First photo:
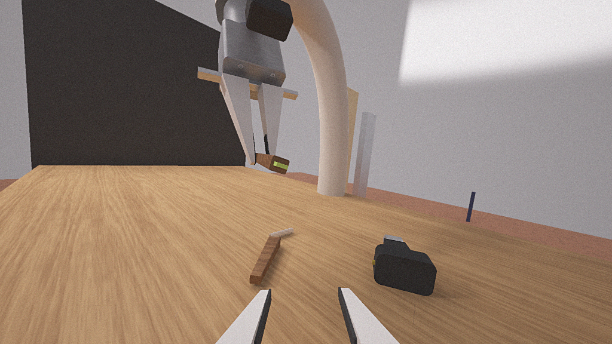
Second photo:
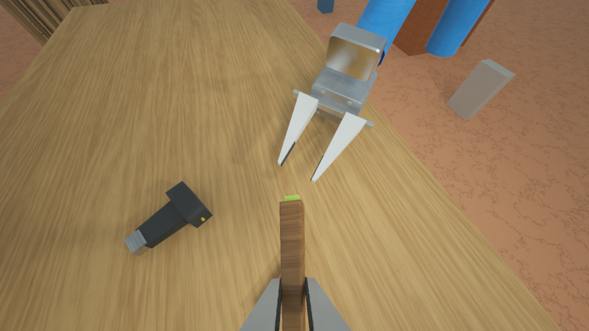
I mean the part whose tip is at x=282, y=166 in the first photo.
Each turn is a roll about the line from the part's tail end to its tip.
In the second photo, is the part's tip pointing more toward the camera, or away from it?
Away
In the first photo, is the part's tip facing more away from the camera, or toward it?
Toward
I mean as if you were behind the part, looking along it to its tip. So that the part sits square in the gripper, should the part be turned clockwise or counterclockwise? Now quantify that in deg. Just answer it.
Clockwise, 14°
